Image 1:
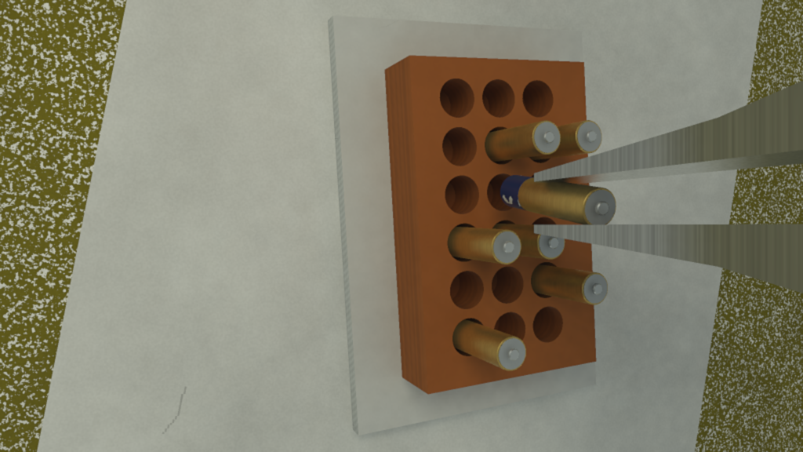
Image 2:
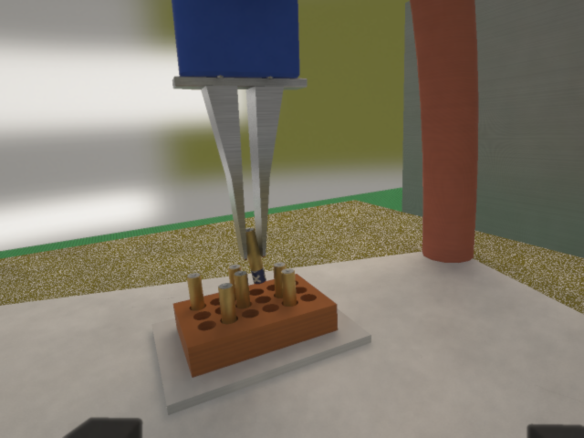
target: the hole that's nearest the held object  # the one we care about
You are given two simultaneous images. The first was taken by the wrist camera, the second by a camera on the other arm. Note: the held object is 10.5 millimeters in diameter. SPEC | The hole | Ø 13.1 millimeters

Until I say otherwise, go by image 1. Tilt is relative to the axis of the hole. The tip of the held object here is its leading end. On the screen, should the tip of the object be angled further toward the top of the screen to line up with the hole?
No
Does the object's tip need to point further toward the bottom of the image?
Yes
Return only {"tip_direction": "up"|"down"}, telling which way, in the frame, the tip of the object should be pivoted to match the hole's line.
{"tip_direction": "down"}
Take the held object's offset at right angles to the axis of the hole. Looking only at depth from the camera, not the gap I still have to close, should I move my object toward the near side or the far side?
Toward the far side.
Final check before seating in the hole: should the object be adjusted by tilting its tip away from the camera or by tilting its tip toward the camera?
It should be adjusted by tilting its tip 3° toward the camera.
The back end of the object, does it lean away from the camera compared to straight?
No
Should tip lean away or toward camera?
toward
